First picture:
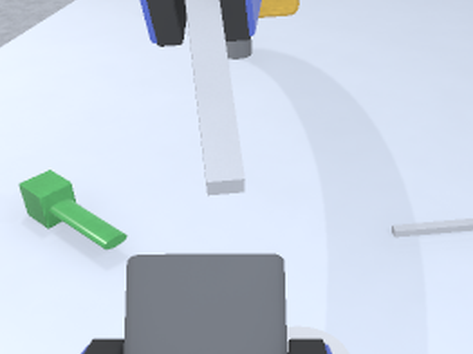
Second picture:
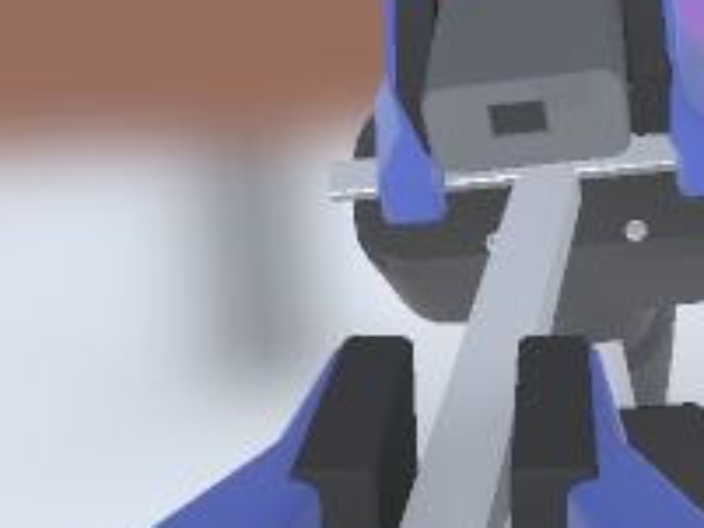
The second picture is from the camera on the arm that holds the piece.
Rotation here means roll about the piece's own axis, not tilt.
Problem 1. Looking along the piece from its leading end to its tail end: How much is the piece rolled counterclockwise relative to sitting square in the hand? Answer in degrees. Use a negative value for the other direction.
-8
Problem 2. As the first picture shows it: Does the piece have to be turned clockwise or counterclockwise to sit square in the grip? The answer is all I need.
counterclockwise
